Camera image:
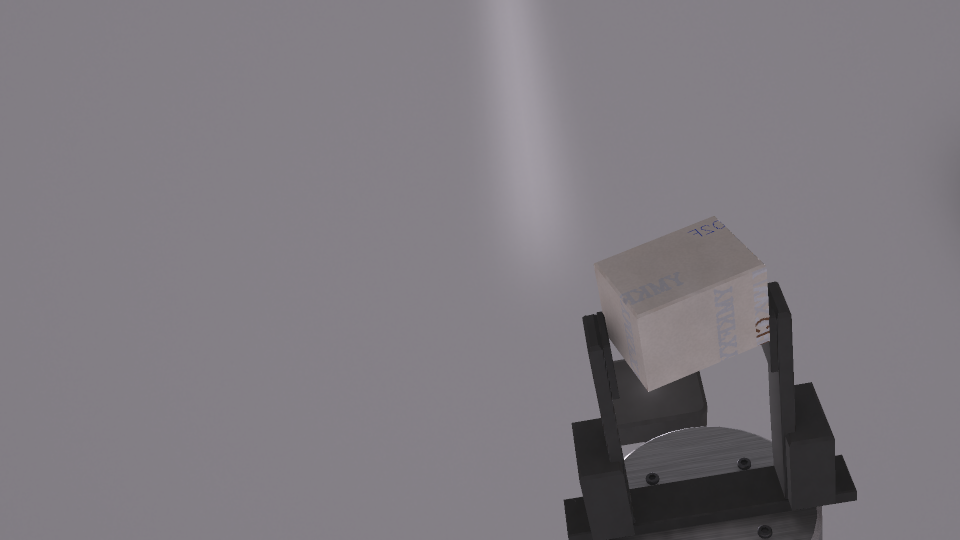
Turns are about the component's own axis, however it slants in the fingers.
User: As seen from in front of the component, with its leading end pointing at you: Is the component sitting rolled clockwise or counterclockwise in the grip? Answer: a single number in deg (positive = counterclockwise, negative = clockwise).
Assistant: 17.7

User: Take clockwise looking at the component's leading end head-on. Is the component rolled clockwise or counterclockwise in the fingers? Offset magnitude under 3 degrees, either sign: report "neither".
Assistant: counterclockwise

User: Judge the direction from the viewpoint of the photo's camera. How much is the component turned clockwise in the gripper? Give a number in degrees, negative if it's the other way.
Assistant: -17.7

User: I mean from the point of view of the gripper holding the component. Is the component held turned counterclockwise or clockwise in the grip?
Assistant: clockwise
